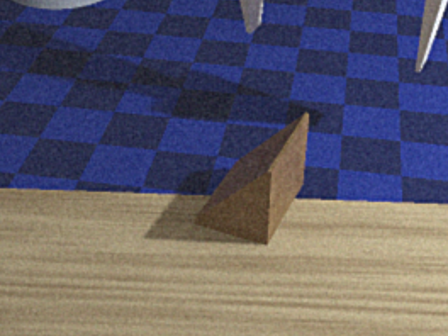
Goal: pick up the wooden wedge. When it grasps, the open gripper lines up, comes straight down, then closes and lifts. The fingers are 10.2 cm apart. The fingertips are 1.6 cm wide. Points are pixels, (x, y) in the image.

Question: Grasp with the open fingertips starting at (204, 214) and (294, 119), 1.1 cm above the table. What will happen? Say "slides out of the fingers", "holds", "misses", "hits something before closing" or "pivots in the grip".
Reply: holds
